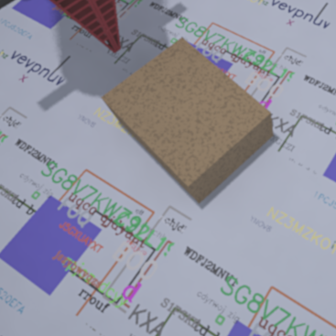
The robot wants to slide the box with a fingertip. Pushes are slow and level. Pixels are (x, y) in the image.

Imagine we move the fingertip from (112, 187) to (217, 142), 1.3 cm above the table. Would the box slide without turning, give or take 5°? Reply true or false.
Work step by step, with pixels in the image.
In the image, it goes mostly right.
The center of mass is at (190, 117).
The push's line passes below the center of mass.
Pushing right, below the center of mass, turns it counterclockwise.
Answer: false
